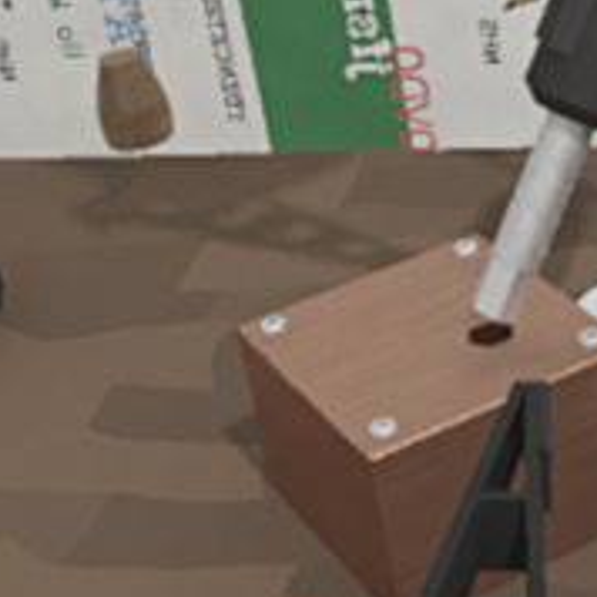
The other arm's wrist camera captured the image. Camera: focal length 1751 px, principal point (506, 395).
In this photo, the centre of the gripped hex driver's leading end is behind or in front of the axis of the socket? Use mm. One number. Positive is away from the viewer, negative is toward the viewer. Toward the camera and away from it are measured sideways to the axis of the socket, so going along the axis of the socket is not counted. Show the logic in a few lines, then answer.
Tip at (492, 315), socket at (490, 334)
Gap along the axis ≈ 4.8 mm
Pushed straight in, it lands at (495, 338)
Its miss has a component of 4.8 px toward the viewer
Scale that way ≈ 2.89 px/mm
Offset = 4.8 / 2.89 = 1.7 mm
Answer: -1.7
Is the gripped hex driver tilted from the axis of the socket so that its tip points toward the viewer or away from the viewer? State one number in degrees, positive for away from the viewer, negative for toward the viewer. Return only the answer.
-17
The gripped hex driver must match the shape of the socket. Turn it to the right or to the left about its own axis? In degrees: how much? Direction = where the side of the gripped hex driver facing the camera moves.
Can't tell exactly from this view: somewhere between 8° left and 23° right. A closer look or another angle would help.
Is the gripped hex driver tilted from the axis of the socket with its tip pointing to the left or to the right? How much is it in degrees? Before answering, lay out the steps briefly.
Tip at (492, 315)
30 mm back along its center line: (556, 158)
If it were straight, that would be at (470, 162)
The difference has a component of 87.7 px to the right
At about 5.86 px/mm, that's 87.7 / 5.86 = 15.0 mm
Its top leans asin(15.0 / 30) = 30° that way, so its tip points to the left
Answer: 30° left
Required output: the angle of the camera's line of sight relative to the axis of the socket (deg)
59
